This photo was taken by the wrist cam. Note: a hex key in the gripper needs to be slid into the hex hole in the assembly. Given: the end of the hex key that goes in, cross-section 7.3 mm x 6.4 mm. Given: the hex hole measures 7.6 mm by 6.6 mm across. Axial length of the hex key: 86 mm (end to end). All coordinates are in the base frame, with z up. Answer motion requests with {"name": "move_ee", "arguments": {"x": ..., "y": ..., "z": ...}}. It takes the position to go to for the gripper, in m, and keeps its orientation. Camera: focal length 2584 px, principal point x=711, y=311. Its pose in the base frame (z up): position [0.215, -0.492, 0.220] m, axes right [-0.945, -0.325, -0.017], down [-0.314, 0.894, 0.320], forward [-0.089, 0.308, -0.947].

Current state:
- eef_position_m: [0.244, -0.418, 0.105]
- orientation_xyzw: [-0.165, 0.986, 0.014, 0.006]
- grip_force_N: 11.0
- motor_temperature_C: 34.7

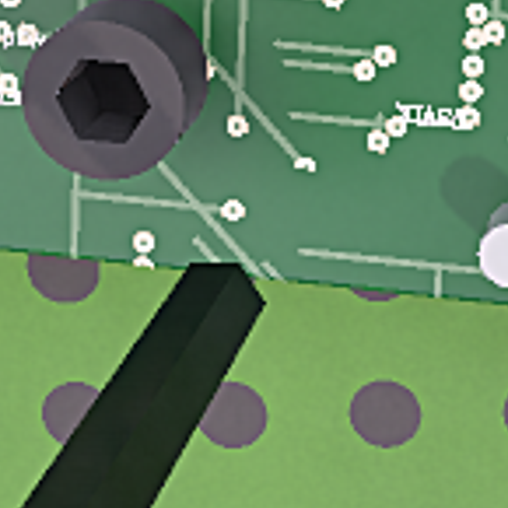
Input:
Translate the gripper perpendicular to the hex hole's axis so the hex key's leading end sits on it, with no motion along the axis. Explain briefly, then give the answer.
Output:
Now at [0.244, -0.418, 0.105]
Move by [0.015, -0.008, 0.000]
x: 0.244 + 0.015 = 0.259
y: -0.418 - 0.008 = -0.426
z: 0.105 + 0.000 = 0.105
=> {"name": "move_ee", "arguments": {"x": 0.259, "y": -0.426, "z": 0.105}}
